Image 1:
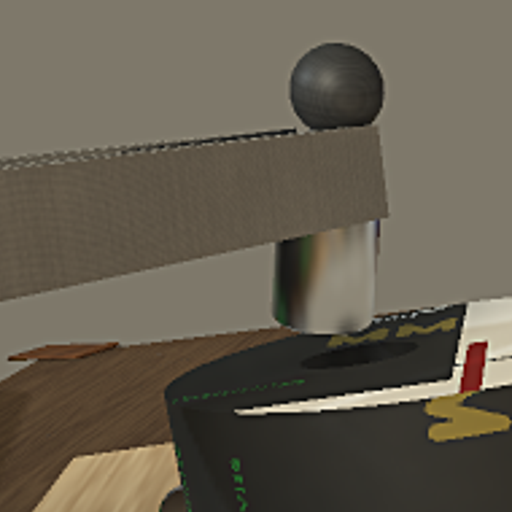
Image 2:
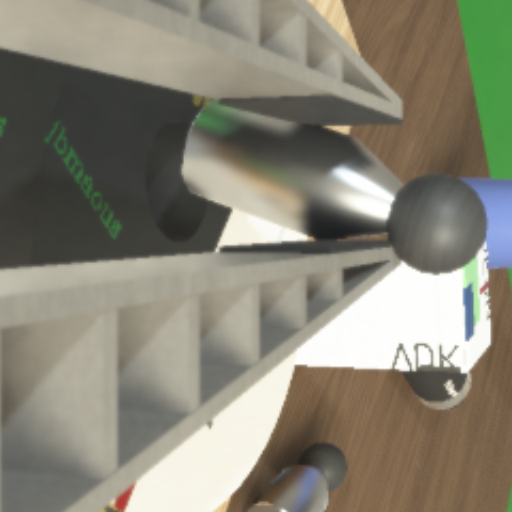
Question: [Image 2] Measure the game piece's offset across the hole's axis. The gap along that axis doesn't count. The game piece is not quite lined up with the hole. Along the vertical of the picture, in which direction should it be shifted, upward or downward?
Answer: Downward

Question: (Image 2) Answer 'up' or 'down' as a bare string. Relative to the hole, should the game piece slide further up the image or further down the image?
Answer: down

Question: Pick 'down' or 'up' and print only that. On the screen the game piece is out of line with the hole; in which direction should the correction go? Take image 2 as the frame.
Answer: down

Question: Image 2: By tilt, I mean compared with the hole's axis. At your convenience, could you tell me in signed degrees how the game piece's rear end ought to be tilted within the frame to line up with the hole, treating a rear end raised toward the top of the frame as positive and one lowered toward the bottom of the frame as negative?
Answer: +19°

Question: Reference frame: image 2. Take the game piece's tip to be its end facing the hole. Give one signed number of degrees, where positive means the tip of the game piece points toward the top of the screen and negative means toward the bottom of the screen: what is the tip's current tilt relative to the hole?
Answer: 19

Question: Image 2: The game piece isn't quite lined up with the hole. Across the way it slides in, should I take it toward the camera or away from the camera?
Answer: away
